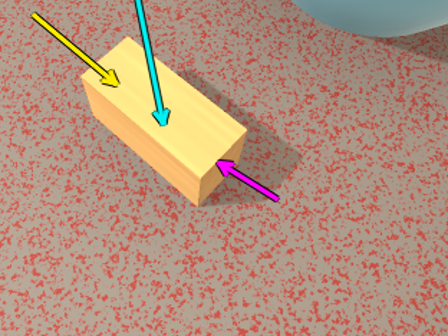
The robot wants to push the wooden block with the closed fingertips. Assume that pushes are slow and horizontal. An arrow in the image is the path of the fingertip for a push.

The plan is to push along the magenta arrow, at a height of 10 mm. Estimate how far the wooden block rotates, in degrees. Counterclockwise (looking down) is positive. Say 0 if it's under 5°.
0
